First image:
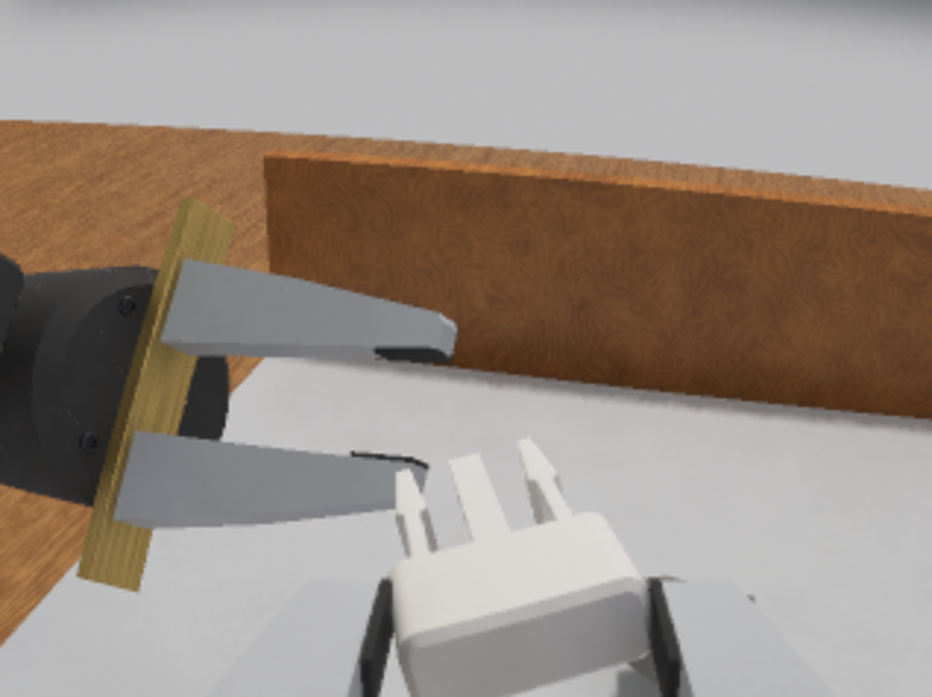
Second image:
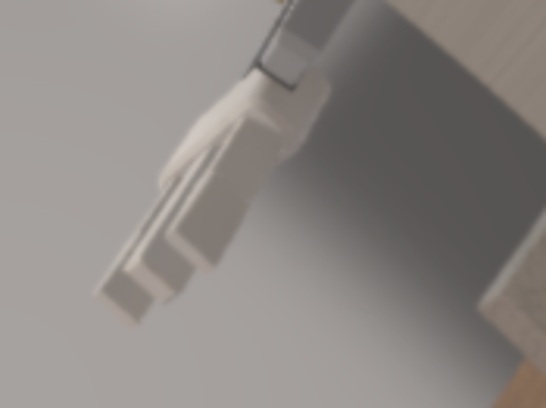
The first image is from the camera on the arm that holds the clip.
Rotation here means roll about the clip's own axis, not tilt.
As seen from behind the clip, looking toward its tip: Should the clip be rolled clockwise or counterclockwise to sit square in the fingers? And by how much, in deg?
clockwise, 12°
